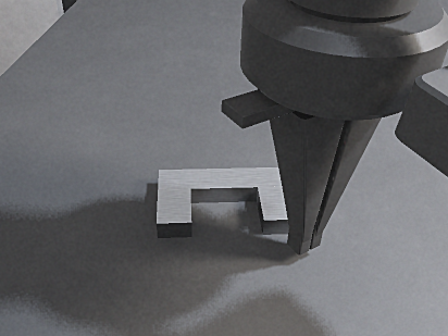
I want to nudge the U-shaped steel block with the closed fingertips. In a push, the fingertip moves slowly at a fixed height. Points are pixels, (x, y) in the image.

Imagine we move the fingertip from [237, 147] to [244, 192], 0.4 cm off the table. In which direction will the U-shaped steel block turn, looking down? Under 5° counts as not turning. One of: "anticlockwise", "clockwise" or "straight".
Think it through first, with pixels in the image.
In the image, it goes mostly down.
The center of mass is at [224, 195].
The push's line passes right of the center of mass.
Pushing down, right of the center of mass, turns it clockwise.
Answer: clockwise
